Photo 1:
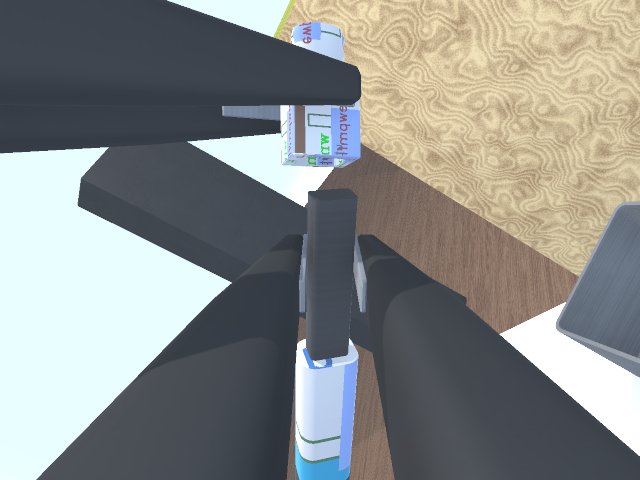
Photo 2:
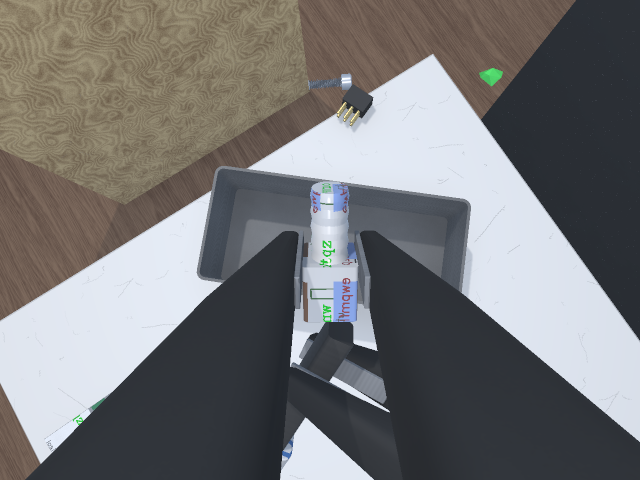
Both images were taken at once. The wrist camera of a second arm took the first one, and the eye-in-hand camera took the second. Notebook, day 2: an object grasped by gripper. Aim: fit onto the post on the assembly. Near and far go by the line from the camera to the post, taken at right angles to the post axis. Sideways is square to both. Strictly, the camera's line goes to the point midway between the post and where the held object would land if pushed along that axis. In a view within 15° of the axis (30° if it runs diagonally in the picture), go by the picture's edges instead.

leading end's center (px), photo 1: [319, 161]
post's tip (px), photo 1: [332, 194]
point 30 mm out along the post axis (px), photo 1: [336, 97]
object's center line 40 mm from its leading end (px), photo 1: [317, 42]
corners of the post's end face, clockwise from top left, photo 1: [306, 190], [348, 188], [359, 198], [314, 201]
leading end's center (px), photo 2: [329, 306]
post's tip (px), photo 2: [341, 329]
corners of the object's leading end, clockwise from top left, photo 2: [305, 292], [352, 291], [357, 322], [303, 322]
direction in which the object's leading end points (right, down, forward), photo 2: [0.01, 0.94, 0.35]
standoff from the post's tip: 8 mm
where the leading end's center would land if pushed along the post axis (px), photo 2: [319, 323]
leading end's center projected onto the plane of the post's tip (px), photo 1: [319, 186]
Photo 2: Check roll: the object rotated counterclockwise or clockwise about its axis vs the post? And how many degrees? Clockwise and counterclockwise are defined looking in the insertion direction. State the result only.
counterclockwise, 2°
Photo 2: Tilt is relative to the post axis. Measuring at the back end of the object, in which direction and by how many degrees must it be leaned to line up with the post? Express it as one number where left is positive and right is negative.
-27°
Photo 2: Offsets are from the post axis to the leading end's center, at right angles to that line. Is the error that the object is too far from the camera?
No
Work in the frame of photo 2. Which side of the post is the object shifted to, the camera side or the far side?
The camera side, 4 mm.
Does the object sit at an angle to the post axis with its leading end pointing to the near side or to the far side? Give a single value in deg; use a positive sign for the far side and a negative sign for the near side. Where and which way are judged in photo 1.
-27
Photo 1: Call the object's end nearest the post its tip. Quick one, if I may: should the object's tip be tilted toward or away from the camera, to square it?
Away
